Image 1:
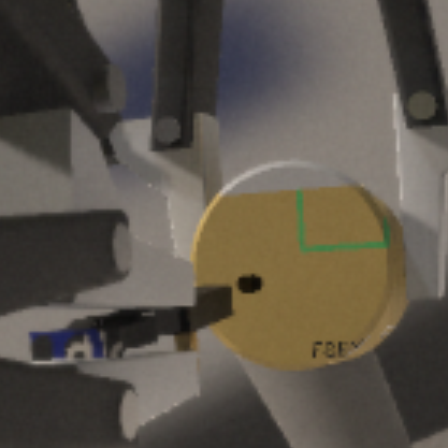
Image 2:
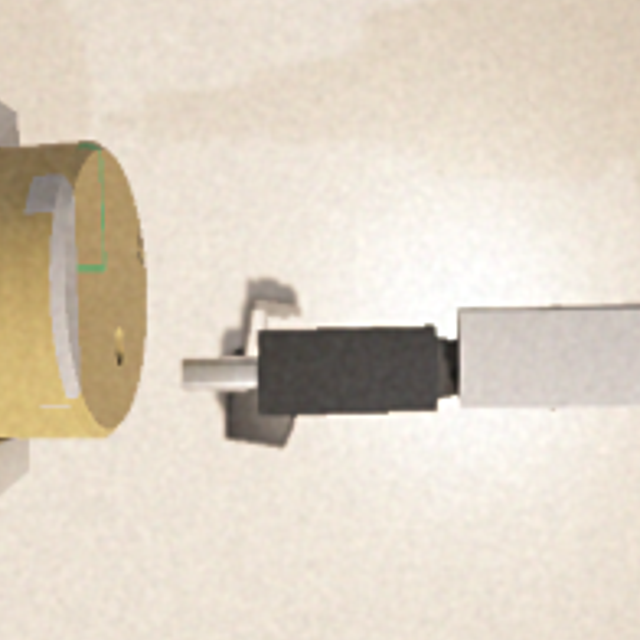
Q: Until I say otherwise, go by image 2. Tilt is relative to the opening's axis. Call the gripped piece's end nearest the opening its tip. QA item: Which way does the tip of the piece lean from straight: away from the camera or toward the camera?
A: The tip leans 7° toward the camera.
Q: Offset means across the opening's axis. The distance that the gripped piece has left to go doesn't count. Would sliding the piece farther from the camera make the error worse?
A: Yes
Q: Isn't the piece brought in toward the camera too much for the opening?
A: No
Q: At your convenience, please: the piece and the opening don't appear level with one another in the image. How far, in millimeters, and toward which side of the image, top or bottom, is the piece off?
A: Toward the bottom, 3.2 mm
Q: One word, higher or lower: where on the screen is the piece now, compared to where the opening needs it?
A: lower
